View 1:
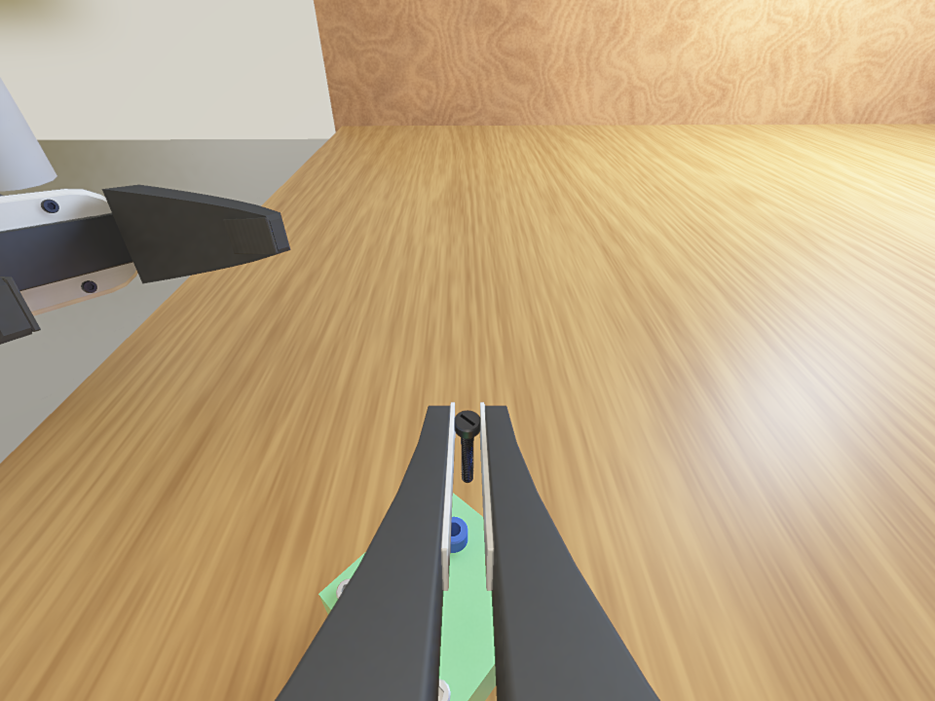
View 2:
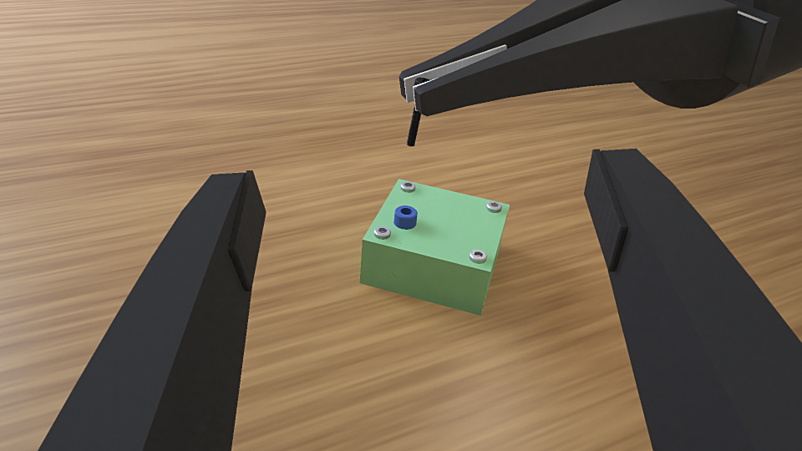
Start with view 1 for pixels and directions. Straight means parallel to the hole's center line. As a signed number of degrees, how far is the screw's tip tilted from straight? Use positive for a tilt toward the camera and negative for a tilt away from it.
-6°

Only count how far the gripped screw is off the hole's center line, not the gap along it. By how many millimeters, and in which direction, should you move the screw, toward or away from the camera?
1.1 mm away from the camera

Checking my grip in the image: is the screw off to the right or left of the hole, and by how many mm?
Right, 4.0 mm
